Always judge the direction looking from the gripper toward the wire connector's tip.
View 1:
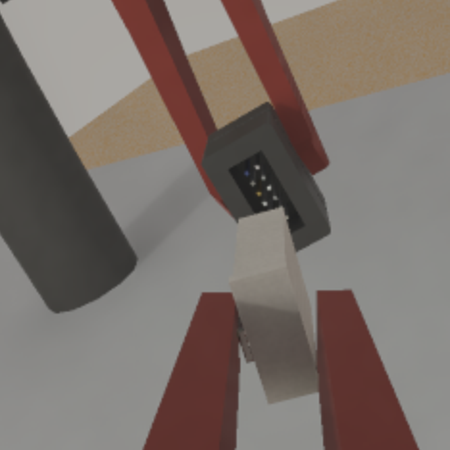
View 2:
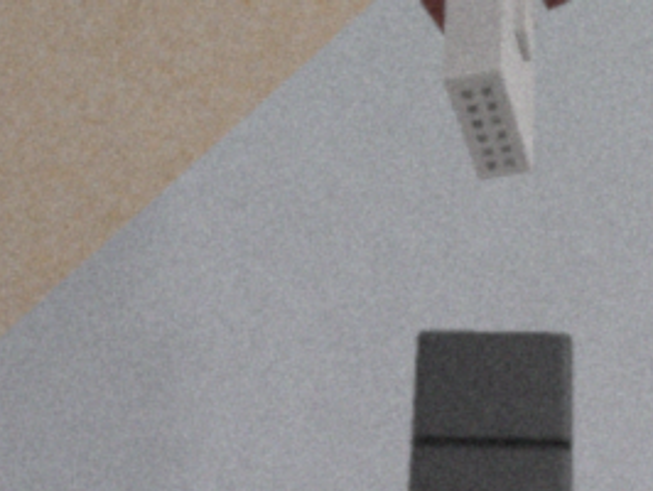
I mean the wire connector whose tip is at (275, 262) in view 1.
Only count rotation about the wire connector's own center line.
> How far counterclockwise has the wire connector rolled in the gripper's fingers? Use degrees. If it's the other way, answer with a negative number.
15

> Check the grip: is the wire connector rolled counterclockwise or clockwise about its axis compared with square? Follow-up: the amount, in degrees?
15° counterclockwise
